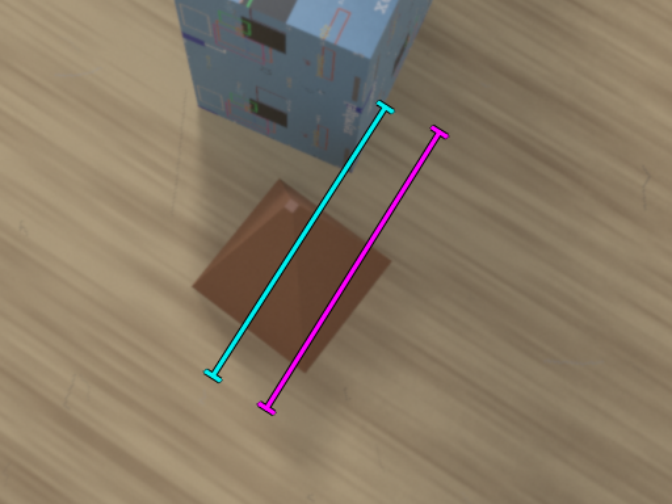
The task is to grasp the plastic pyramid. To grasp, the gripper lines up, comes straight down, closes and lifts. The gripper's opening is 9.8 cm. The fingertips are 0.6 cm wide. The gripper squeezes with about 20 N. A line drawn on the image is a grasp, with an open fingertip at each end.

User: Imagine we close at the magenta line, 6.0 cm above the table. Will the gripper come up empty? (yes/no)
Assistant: yes
